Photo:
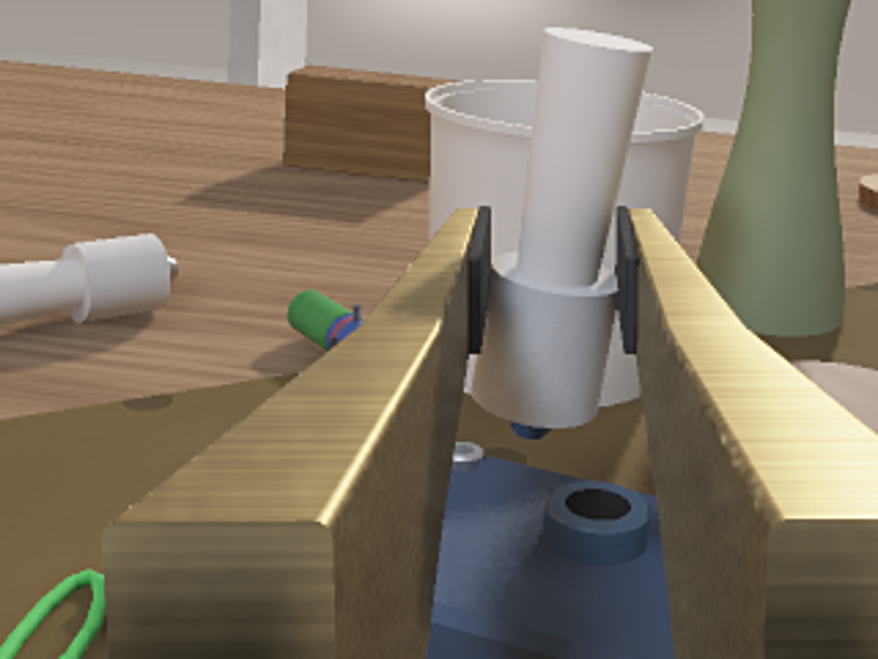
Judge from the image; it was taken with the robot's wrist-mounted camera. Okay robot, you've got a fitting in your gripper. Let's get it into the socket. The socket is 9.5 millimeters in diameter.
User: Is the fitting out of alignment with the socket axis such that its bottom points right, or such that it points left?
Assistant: left
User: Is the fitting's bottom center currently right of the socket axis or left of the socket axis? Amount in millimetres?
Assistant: 10.8 mm left
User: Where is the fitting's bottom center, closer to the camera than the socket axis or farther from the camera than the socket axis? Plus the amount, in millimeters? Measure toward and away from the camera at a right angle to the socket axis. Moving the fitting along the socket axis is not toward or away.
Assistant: 2.5 mm farther
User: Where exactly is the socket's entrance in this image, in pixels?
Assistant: (598, 504)
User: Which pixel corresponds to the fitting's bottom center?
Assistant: (528, 432)
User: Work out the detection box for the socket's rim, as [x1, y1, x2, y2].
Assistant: [565, 488, 630, 520]
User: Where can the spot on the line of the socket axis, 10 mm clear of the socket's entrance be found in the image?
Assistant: (604, 438)
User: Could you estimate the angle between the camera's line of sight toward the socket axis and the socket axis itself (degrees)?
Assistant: 63
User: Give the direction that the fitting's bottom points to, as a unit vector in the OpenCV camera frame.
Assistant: [-0.17, 0.97, 0.18]
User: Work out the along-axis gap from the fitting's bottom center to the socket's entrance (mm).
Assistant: 8.9
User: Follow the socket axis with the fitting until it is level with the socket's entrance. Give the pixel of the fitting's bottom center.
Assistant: (524, 489)
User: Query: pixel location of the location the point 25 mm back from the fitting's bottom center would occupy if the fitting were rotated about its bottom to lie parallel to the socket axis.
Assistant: (541, 265)
